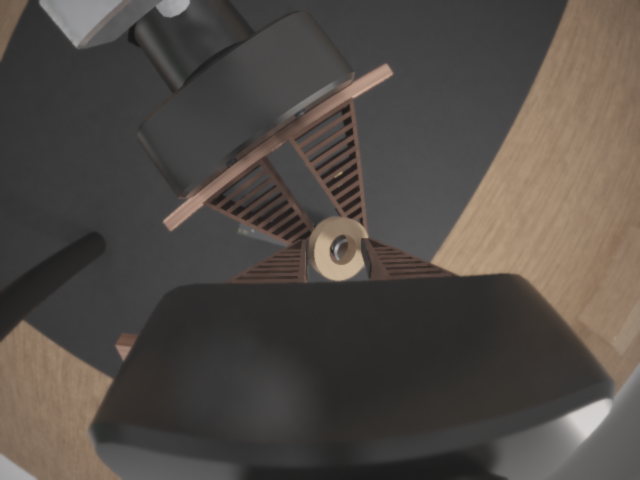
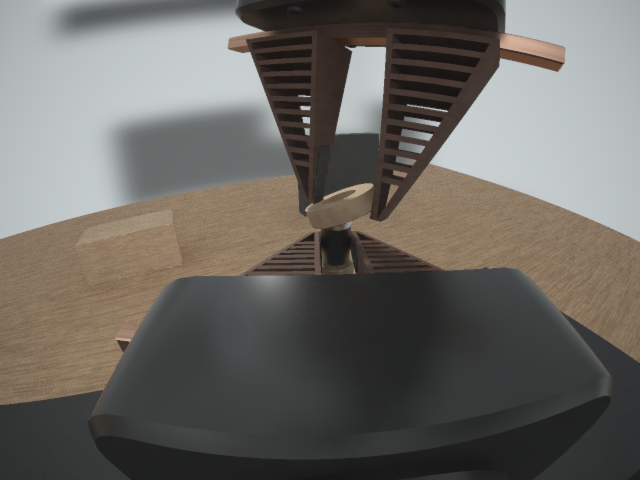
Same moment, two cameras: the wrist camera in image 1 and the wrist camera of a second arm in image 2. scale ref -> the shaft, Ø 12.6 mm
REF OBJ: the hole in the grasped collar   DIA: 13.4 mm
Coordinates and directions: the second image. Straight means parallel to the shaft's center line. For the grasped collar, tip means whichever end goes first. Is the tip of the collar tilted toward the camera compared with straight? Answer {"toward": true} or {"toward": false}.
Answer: {"toward": true}
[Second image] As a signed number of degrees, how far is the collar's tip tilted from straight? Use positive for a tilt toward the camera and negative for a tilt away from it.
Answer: +13°
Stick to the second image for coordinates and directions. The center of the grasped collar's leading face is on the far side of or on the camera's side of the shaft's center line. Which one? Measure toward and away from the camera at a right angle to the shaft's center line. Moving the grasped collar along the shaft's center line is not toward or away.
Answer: Camera's side
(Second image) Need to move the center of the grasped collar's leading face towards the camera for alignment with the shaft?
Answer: No
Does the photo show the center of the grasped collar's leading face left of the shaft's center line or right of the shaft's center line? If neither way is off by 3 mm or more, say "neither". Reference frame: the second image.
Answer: Right
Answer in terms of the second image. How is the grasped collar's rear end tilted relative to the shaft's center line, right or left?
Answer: Left
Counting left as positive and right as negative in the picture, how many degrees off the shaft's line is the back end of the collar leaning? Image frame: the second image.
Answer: 22°
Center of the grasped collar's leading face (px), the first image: (335, 246)
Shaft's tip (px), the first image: (348, 252)
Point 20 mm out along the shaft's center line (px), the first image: (353, 264)
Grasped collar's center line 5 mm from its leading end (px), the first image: (340, 249)
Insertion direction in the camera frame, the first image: [-0.02, -0.23, 0.97]
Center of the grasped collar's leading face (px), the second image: (345, 213)
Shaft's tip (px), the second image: (335, 220)
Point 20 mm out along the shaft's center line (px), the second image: (336, 174)
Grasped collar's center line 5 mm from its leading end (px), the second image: (340, 201)
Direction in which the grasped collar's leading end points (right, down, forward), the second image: [0.37, 0.88, 0.29]
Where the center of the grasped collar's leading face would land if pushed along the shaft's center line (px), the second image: (344, 229)
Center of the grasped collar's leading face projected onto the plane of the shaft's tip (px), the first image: (334, 243)
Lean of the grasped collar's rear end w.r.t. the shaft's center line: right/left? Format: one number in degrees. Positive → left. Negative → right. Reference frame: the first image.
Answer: -25
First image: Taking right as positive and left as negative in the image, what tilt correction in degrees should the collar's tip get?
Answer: 25°
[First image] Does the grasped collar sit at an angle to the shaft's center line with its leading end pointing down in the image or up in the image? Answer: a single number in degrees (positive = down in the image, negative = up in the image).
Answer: 0
